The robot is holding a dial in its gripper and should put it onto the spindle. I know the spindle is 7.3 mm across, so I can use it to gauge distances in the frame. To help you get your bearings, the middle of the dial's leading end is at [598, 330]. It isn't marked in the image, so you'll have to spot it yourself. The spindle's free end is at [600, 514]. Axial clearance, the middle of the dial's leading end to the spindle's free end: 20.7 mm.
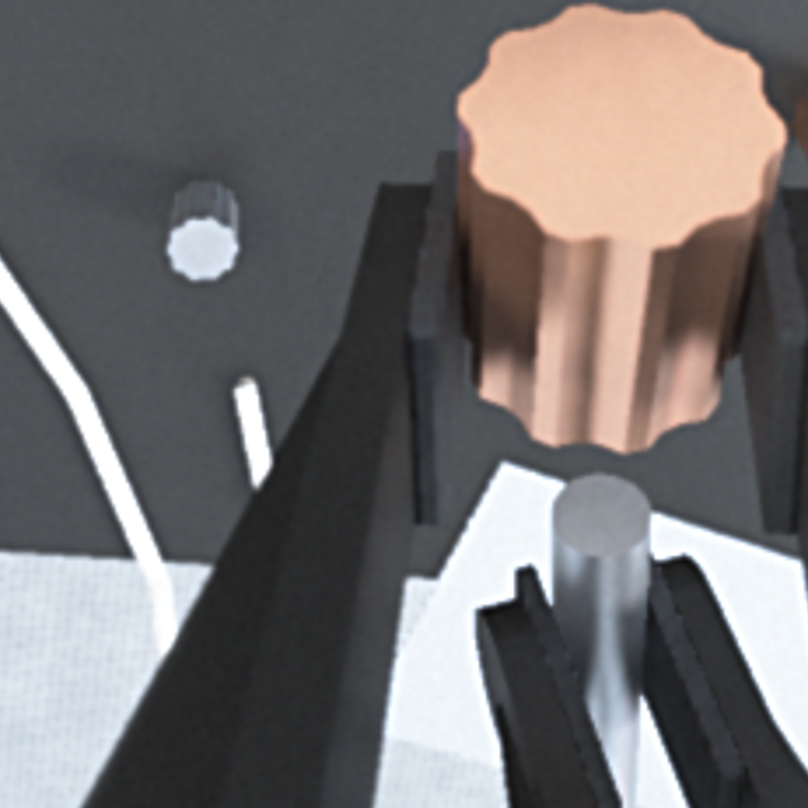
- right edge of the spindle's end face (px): [651, 516]
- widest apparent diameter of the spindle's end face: 101 px
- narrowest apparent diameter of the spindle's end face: 82 px
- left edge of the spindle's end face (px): [550, 512]
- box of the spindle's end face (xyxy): [550, 474, 651, 556]
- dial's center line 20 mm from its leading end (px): [620, 123]
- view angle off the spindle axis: 37°
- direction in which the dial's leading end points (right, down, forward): [-0.01, 0.67, 0.74]
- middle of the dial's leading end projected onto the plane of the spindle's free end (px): [594, 530]
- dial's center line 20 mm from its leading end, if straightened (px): [602, 85]
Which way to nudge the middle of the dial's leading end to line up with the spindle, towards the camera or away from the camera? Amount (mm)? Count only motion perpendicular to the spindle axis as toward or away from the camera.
away, 1.4 mm
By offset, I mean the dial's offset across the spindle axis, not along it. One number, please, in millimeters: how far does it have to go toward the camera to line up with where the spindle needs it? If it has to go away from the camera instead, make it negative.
-1.4 mm
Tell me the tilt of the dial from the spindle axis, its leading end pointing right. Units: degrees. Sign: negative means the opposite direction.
-3
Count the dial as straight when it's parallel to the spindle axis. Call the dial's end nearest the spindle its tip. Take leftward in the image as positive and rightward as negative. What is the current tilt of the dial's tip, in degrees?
3°
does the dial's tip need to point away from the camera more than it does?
no
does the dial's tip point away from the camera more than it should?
yes
